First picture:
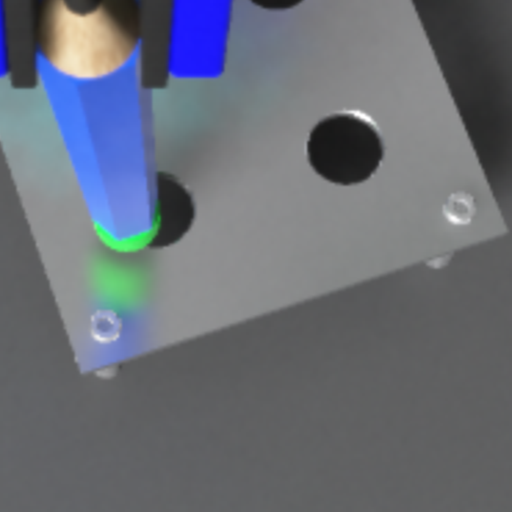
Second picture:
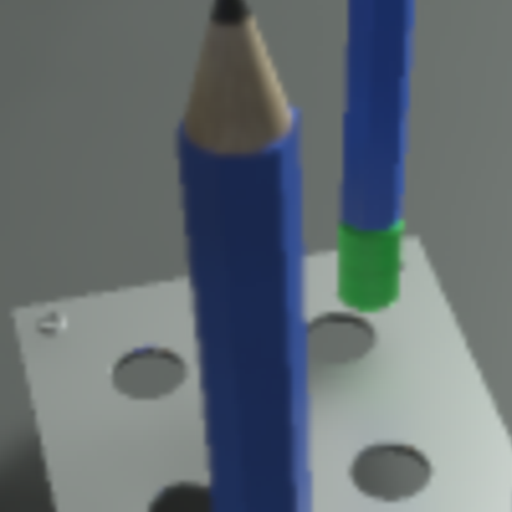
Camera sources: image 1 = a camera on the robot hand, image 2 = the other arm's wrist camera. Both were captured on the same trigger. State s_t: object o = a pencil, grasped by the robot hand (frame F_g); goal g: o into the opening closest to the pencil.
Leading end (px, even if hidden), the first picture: (127, 219)
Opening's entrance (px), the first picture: (156, 209)
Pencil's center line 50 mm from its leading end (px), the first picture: (117, 168)
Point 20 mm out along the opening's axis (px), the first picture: (159, 159)
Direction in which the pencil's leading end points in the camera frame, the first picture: [0.05, 0.02, 1.00]
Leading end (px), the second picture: (367, 300)
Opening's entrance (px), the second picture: (338, 337)
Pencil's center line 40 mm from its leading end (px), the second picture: (379, 40)
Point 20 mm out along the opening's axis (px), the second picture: (336, 232)
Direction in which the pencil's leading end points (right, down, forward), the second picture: [-0.02, 0.77, 0.63]
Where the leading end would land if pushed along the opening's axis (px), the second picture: (367, 324)
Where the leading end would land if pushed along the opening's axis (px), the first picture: (127, 230)
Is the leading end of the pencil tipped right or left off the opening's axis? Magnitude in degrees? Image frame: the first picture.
Right, 1.2 deg
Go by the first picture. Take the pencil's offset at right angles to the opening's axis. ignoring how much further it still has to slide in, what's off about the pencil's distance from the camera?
it's too close
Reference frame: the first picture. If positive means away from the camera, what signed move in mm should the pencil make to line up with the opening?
+3.4 mm
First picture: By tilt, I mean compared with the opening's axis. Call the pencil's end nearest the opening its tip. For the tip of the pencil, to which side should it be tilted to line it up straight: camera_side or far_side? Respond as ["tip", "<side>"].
["tip", "camera_side"]
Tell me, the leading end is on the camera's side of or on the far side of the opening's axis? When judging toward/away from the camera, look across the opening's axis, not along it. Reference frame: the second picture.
Far side
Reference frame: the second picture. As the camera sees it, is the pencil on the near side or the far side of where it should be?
the far side
